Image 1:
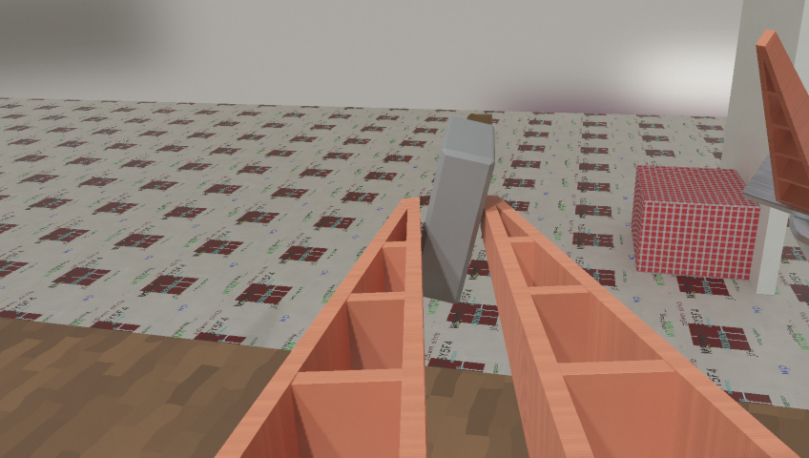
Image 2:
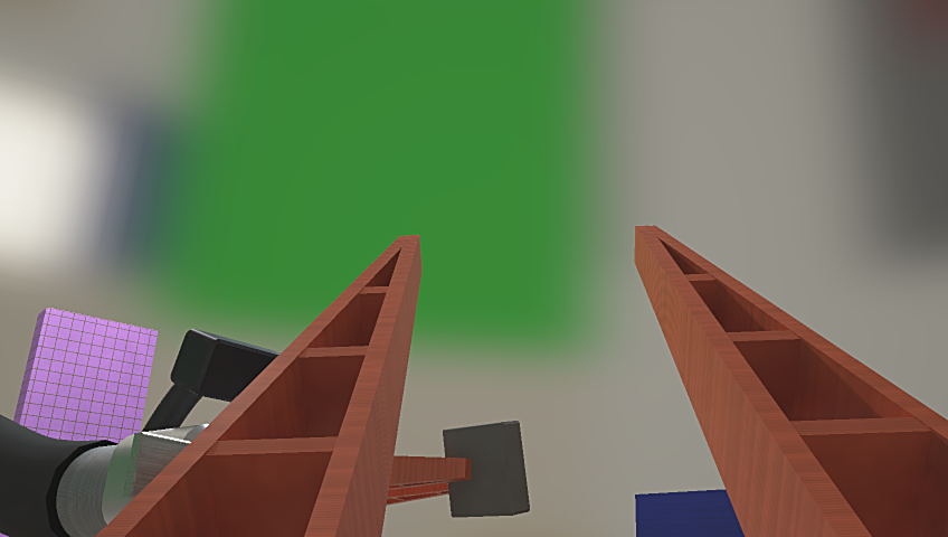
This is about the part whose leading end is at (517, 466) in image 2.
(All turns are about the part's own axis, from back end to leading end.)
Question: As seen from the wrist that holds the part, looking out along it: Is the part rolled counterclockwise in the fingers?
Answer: no
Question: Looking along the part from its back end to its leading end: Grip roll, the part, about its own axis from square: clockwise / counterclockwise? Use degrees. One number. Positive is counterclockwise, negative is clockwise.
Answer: -14
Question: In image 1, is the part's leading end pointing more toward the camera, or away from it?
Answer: away
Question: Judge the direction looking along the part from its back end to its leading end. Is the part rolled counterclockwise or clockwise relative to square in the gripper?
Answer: clockwise
